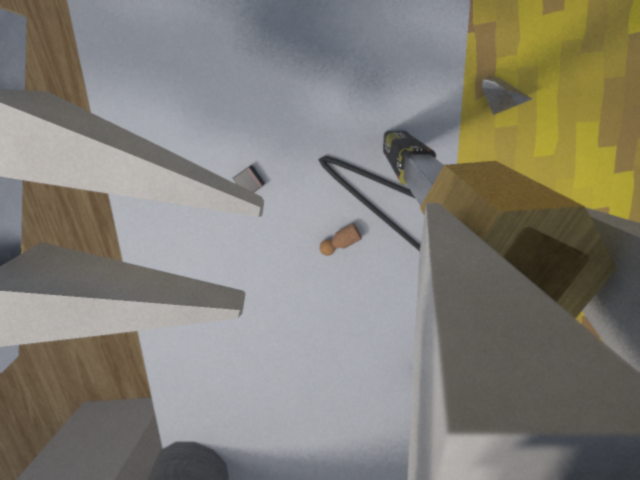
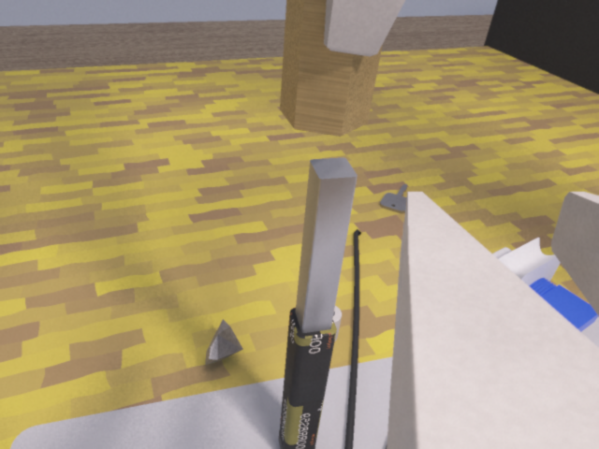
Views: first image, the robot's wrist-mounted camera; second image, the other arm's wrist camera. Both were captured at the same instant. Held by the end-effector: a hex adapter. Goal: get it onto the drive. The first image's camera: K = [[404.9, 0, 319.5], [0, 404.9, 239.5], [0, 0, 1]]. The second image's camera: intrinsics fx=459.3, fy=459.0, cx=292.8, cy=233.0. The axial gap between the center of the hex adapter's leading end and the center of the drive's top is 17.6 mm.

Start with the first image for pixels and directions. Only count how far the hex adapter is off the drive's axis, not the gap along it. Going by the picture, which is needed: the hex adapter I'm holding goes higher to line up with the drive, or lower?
lower
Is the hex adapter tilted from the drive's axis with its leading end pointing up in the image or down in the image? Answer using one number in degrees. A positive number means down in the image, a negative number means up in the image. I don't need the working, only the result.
-1
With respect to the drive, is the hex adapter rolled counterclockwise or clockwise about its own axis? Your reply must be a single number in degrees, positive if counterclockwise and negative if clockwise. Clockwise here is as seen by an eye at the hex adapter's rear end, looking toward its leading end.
-24
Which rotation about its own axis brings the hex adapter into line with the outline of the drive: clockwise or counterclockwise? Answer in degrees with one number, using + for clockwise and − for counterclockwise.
-24
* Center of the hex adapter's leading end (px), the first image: [468, 203]
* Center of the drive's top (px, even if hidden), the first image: [451, 206]
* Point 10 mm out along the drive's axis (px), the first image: [459, 214]
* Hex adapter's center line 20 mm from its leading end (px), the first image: [491, 227]
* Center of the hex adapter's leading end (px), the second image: [323, 117]
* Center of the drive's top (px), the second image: [333, 167]
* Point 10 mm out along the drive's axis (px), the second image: [336, 139]
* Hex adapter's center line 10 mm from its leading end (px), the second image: [327, 84]
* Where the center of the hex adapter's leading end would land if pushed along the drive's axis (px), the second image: [317, 169]
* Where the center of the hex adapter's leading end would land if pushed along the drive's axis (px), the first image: [453, 189]
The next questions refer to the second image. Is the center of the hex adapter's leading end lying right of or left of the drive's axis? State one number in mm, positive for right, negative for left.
-5.0
